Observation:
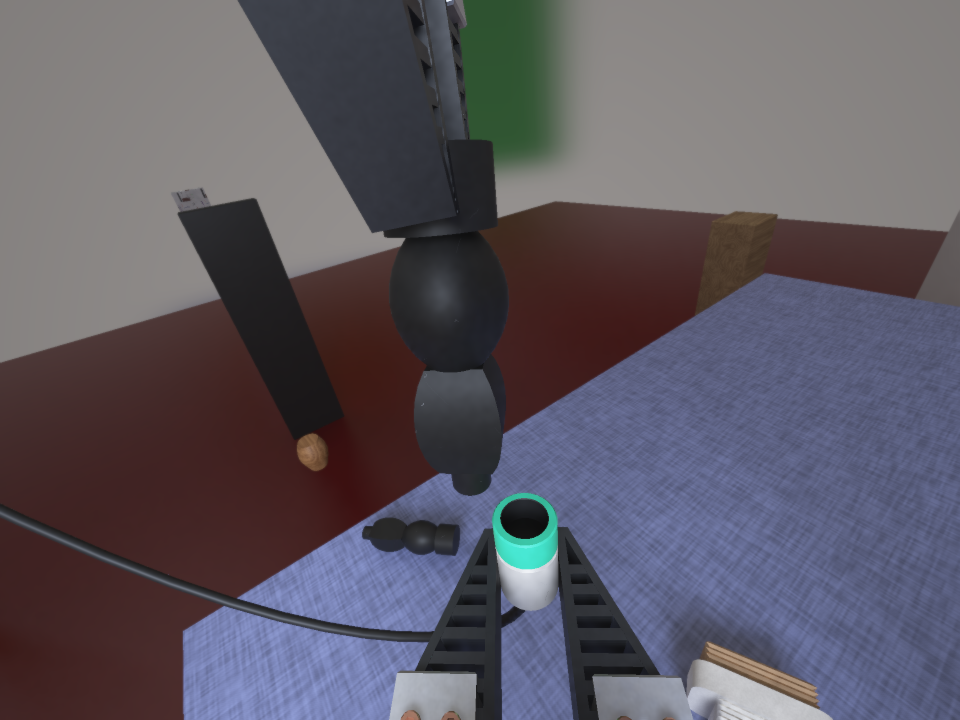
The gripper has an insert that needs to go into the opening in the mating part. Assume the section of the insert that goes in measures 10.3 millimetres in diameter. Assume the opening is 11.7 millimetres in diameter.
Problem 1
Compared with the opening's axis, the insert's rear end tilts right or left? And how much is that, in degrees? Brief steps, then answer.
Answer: Tip at (472, 482)
50 mm back along its center line: (449, 296)
If it were straight, that would be at (443, 303)
The difference has a component of 5.9 px right
At about 4.85 px/mm, that's 5.9 / 4.85 = 1.2 mm
Its rear end leans asin(1.2 / 50) = 1° that way, so its tip points left
=> right, 1 degree
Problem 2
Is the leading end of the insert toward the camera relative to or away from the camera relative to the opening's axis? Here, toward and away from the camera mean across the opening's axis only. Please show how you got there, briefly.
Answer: Tip at (472, 482), opening at (524, 517)
Gap along the axis ≈ 5.1 mm
Pushed straight in, it lands at (474, 495)
Its miss has a component of 27.4 px away from the camera
Scale that way ≈ 3.14 px/mm
Offset = 27.4 / 3.14 = 8.7 mm
=> away
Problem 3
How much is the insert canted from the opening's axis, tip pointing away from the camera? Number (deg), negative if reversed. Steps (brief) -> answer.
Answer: If it were straight, the insert would be seen about 44° from end-on
It's seen about 49° from end-on
Its rear end leans 49 - 44 = 5° away from the camera, so its tip points toward the camera
=> -5
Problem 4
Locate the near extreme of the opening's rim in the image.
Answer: (528, 538)
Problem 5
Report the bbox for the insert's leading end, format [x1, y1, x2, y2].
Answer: [453, 470, 490, 495]
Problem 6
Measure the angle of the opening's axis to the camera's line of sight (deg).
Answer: 39 degrees
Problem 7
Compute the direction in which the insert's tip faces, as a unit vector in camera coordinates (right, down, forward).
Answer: [0.09, 0.91, 0.40]
